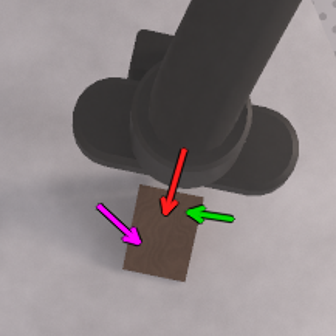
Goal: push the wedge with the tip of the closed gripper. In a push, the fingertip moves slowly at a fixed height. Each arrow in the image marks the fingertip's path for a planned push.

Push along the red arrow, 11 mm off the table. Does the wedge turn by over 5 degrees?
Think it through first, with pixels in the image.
The push goes from (184, 150) to (165, 212).
In the image, it goes mostly down.
The center of mass is at (164, 224).
The push's line passes through the center of mass.
Pushing down, through the center of mass, slides it with almost no turn.
Answer: No
